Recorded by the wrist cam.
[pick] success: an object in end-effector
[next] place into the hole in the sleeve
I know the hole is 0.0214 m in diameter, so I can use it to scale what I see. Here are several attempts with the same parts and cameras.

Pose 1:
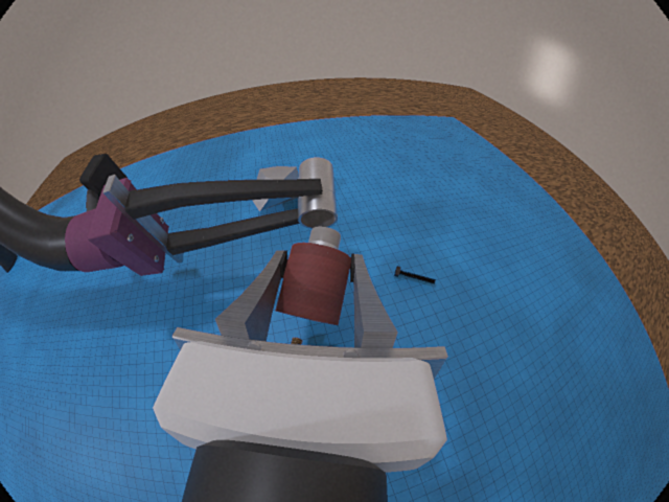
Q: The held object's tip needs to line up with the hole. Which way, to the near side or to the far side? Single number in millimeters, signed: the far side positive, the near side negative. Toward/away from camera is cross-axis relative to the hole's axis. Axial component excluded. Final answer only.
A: -4.8
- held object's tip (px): (326, 232)
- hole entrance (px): (318, 219)
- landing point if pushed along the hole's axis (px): (325, 223)
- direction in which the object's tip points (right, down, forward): [0.21, -0.93, 0.30]
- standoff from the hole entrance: 6.9 mm

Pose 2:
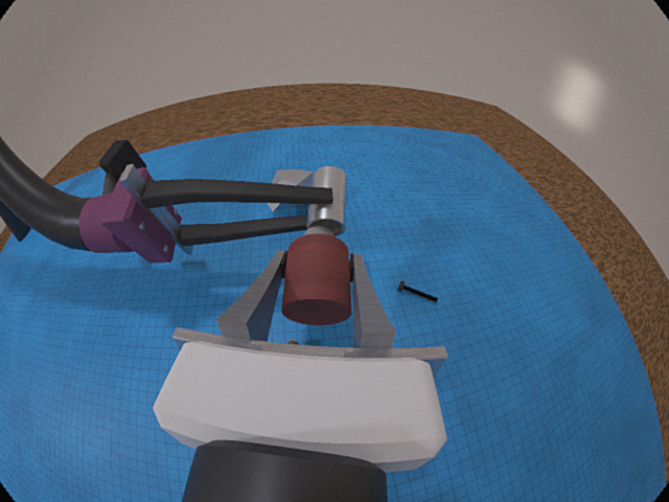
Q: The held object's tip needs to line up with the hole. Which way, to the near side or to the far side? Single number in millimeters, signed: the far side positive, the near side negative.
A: -5.7
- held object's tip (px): (319, 235)
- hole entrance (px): (326, 228)
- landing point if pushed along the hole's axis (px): (319, 232)
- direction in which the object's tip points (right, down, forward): [-0.01, -0.80, 0.59]
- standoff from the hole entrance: 2.3 mm

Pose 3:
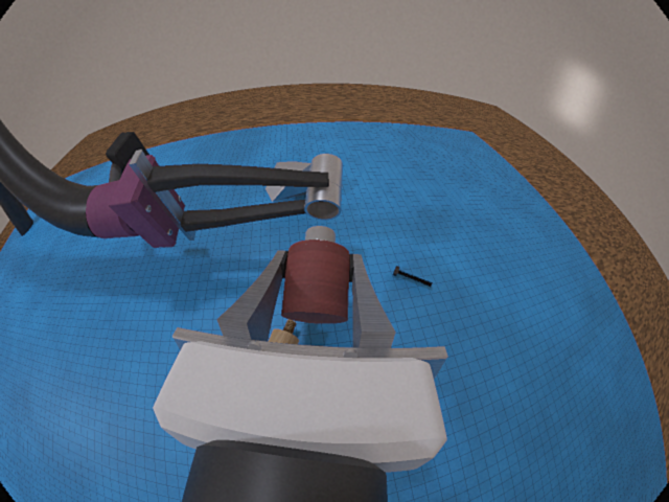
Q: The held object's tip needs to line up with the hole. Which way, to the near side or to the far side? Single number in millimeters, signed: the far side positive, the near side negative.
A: 0.0
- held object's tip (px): (320, 233)
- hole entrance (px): (322, 210)
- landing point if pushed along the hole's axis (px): (322, 210)
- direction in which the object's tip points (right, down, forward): [0.05, -0.91, 0.42]
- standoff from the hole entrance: 17.3 mm

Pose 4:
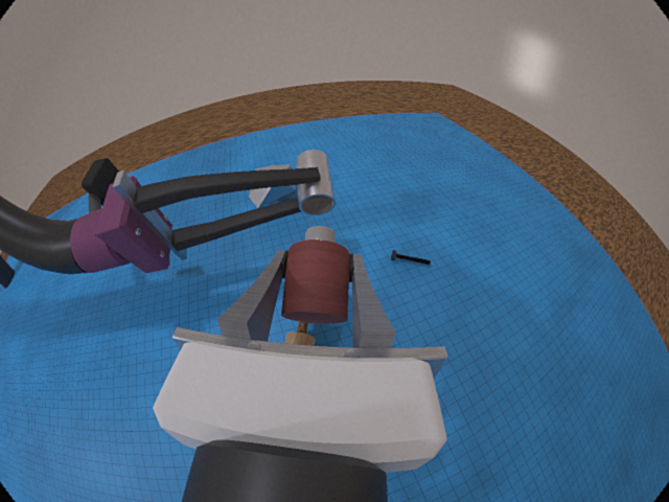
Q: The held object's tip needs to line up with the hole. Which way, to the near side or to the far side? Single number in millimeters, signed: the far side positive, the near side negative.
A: -2.0
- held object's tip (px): (320, 233)
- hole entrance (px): (317, 205)
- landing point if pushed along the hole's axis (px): (317, 207)
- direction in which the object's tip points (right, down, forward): [0.05, -0.91, 0.42]
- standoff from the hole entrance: 20.2 mm

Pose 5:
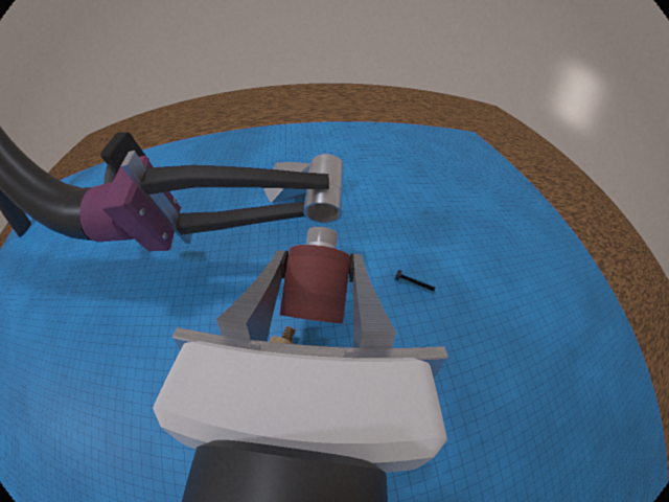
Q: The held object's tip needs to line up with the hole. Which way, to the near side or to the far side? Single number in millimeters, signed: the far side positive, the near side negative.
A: -2.3
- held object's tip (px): (323, 232)
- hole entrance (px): (322, 213)
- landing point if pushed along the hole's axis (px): (324, 215)
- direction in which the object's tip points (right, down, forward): [0.12, -0.95, 0.27]
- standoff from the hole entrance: 12.3 mm

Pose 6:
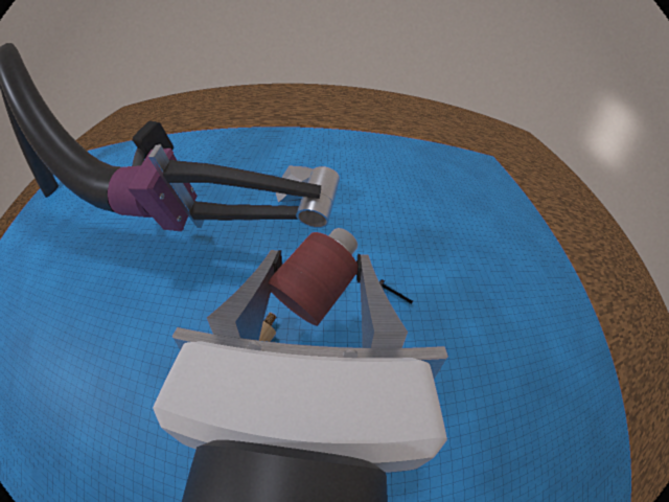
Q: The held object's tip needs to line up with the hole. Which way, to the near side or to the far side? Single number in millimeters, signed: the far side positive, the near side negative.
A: 18.9
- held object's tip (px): (345, 238)
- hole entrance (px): (312, 219)
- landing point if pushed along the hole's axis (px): (351, 214)
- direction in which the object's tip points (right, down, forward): [0.58, -0.71, 0.41]
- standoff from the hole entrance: 19.0 mm

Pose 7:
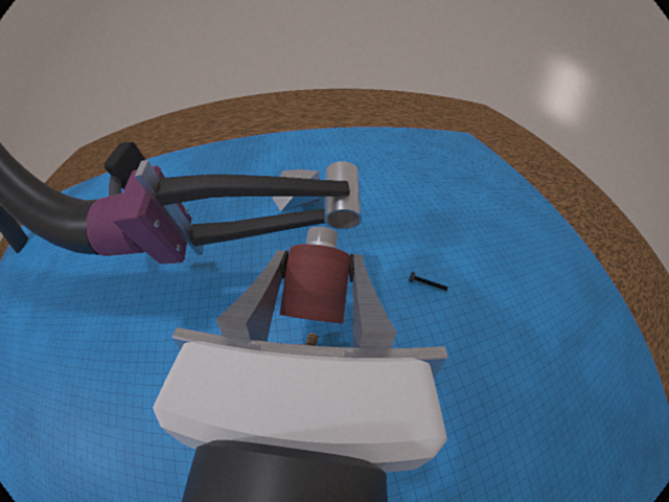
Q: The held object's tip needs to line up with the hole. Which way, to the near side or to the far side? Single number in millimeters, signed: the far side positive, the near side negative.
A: 1.7
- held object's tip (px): (323, 232)
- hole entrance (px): (343, 220)
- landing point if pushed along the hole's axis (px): (323, 218)
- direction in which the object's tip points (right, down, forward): [0.12, -0.95, 0.29]
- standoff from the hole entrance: 10.2 mm

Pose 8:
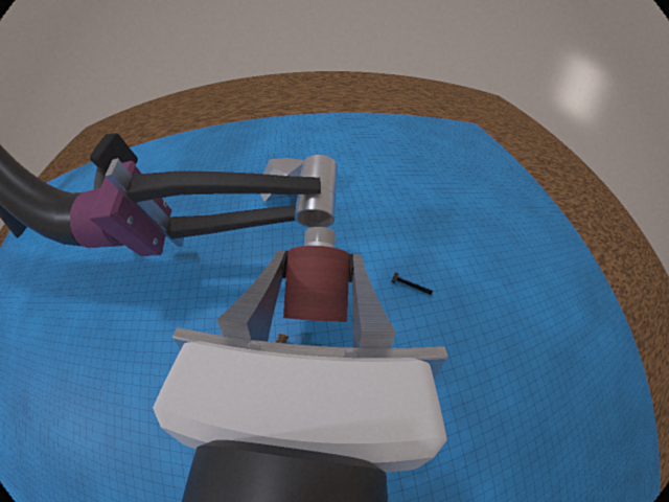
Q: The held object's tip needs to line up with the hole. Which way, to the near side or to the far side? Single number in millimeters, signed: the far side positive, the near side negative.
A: -6.4
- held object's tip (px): (320, 232)
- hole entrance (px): (314, 219)
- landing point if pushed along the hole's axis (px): (321, 224)
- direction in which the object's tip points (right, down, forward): [0.05, -0.96, 0.26]
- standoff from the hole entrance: 5.1 mm
